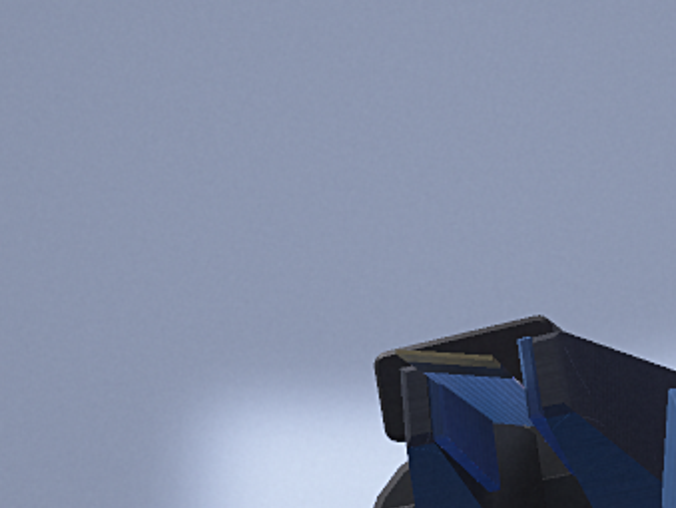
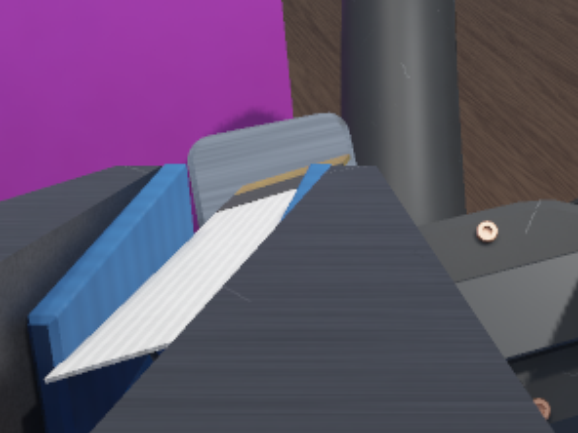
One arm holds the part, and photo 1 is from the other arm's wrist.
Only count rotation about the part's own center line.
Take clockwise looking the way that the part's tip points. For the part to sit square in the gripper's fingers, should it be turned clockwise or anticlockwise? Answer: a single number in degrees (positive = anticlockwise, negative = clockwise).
-17

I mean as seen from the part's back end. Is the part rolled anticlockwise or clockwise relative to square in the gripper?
Anticlockwise

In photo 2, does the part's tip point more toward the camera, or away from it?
Away
